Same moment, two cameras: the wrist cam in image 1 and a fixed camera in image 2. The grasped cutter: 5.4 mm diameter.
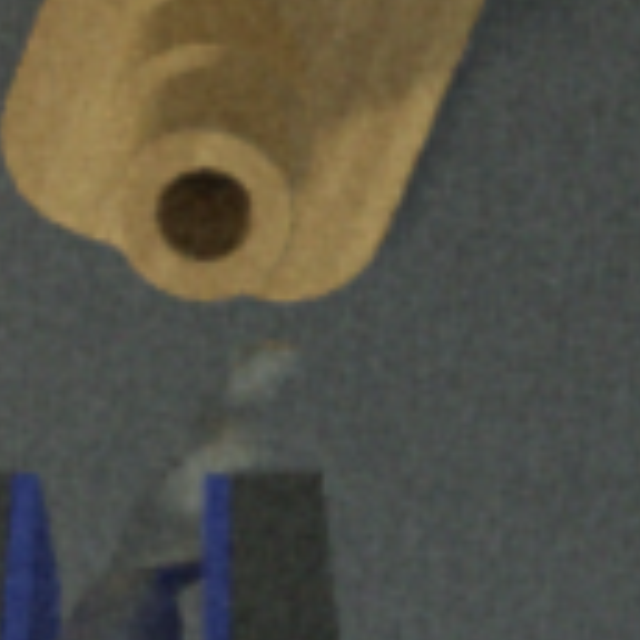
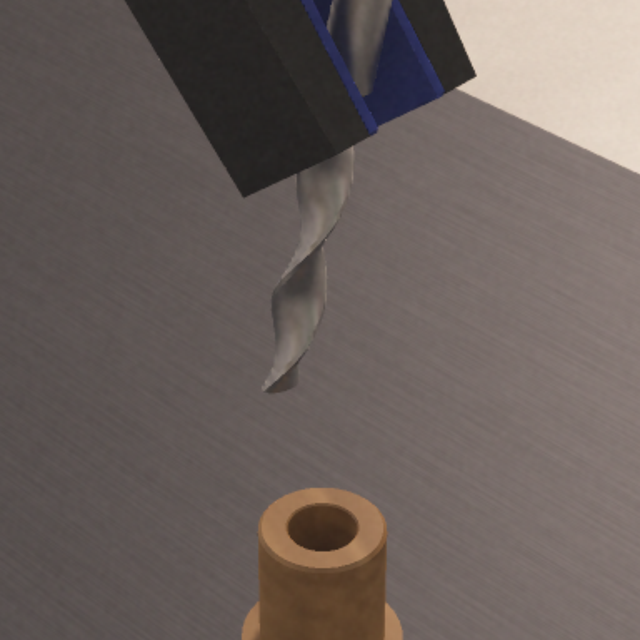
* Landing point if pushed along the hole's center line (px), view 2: (282, 539)

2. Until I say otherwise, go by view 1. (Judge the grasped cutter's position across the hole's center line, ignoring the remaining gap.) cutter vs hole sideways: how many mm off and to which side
4.4 mm, right

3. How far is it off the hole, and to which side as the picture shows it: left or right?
4.4 mm to the right
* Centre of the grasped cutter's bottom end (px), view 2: (281, 384)
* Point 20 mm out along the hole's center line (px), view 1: (201, 328)

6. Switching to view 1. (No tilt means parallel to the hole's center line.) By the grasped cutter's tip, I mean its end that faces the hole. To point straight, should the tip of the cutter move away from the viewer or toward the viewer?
toward

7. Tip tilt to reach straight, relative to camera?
3° toward the camera.
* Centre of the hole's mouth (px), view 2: (322, 526)
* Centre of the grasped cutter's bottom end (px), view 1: (268, 357)
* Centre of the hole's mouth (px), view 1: (205, 215)
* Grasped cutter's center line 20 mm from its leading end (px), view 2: (318, 208)
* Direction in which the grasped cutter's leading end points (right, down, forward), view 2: [-0.16, 0.85, 0.49]
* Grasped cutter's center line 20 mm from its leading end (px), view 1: (195, 498)

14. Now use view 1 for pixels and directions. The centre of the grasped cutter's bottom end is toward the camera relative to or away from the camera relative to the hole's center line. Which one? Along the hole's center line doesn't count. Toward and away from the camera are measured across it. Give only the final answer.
Away

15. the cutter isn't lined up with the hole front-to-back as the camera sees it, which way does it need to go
forward, toward the camera
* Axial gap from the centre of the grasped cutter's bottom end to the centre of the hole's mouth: 20.9 mm
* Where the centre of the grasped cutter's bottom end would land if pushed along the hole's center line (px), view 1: (263, 235)
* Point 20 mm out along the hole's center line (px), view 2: (322, 378)

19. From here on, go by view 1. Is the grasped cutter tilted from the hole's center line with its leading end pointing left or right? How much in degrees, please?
13° right

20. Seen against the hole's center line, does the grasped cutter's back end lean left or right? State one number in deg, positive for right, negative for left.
-13
